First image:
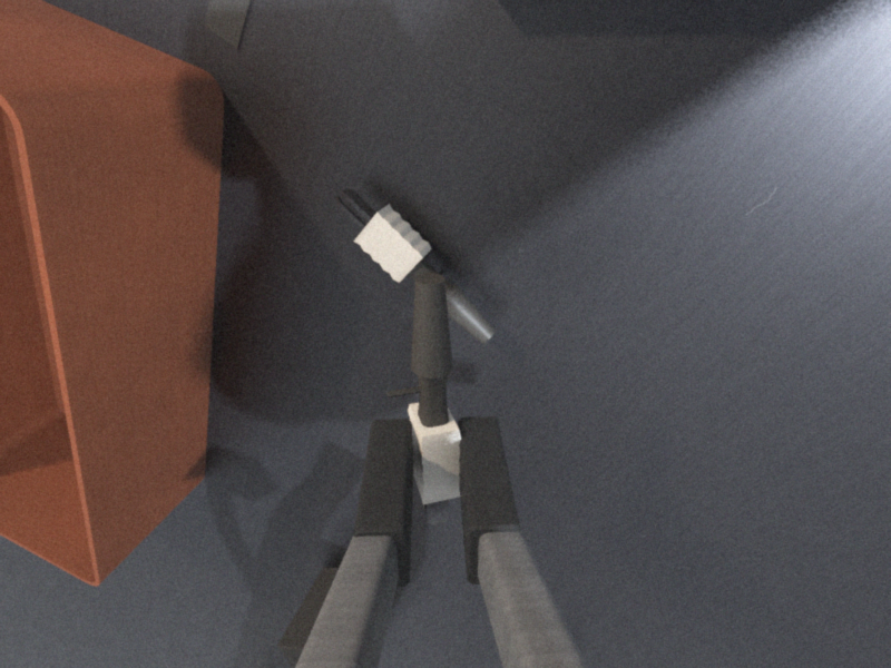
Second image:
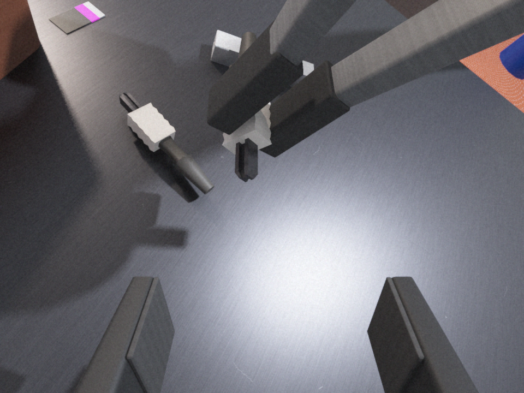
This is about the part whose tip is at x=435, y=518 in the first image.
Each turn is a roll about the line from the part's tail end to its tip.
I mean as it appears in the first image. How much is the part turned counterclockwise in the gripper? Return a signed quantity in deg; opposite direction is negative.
14
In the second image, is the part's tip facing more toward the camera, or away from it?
Toward
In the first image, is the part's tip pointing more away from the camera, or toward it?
Away
